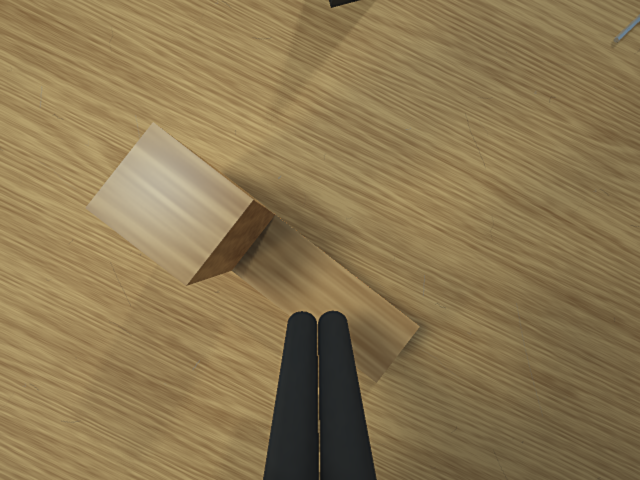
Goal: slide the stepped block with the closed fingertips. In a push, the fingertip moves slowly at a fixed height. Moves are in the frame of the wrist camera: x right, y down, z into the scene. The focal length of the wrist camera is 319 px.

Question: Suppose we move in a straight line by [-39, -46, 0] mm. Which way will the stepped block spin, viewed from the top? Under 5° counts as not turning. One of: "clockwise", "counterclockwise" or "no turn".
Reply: no turn

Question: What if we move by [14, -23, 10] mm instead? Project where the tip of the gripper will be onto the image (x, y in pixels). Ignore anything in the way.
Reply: [349, 273]

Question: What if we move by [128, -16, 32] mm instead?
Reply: [564, 282]

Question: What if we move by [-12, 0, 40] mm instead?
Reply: [296, 308]

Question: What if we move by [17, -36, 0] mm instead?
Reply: [359, 244]

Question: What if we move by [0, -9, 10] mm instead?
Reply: [317, 303]

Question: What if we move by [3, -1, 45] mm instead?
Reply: [323, 305]
